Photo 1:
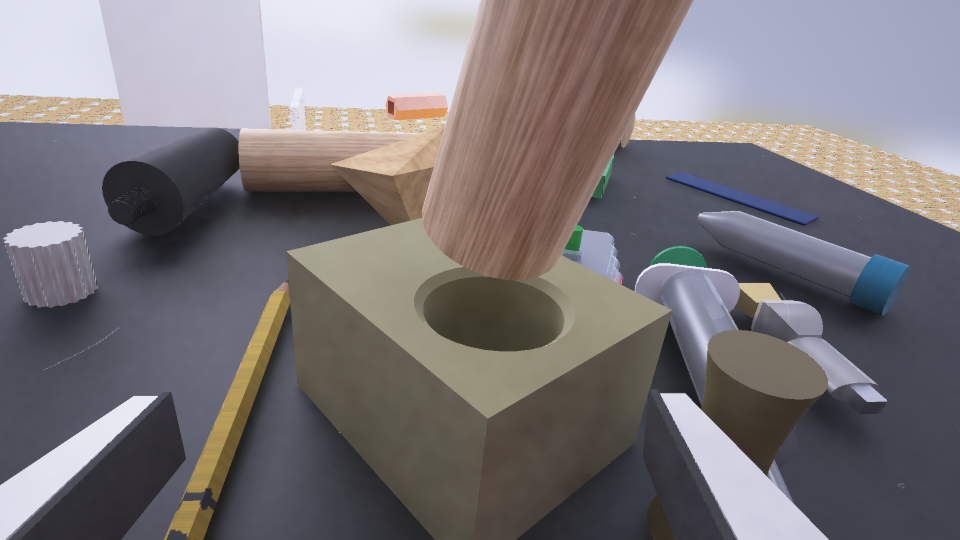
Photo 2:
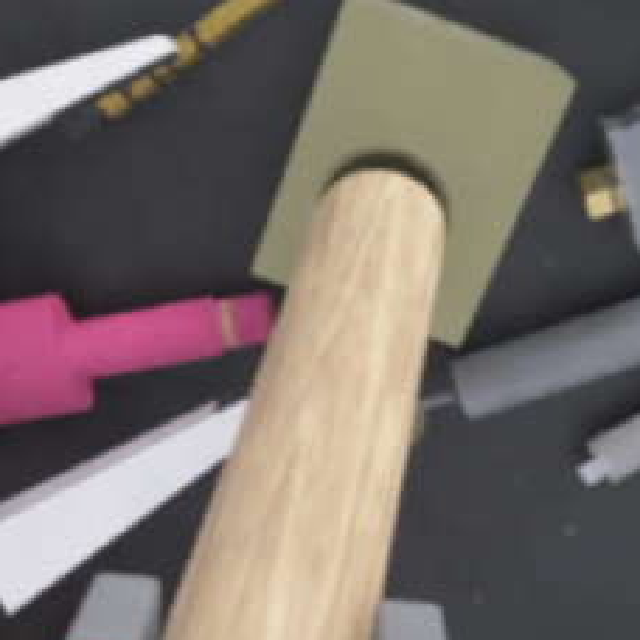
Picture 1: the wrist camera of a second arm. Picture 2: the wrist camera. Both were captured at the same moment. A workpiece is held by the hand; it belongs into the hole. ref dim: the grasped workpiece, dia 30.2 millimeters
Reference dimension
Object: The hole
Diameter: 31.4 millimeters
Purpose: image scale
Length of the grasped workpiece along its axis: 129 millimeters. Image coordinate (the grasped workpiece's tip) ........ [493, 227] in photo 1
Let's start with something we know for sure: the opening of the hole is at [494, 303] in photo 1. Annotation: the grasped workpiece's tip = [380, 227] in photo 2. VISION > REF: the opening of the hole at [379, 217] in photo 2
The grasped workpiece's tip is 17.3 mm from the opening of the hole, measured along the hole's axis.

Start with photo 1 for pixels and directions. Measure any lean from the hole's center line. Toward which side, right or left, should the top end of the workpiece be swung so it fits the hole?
left

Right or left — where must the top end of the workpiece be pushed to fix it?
It must be pushed to the left.

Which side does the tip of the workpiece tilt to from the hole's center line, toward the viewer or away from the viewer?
Away

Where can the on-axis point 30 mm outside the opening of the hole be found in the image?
[509, 171]

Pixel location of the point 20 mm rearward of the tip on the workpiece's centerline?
[525, 146]

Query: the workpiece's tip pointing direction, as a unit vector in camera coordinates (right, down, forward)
[-0.29, 0.71, 0.65]

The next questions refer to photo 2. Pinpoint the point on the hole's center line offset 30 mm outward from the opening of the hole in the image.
[378, 254]

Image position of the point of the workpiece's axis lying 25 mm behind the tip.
[363, 291]

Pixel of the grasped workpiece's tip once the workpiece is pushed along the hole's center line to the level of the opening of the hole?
[381, 207]

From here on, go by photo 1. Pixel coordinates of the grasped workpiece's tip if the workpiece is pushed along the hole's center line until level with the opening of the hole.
[485, 299]

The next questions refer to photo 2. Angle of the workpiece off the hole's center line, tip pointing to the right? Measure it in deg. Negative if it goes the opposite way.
7

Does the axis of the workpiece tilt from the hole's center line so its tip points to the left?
No

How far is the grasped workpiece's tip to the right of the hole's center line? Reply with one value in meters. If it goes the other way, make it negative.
0.000

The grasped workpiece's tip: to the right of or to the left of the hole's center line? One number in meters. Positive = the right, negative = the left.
0.000
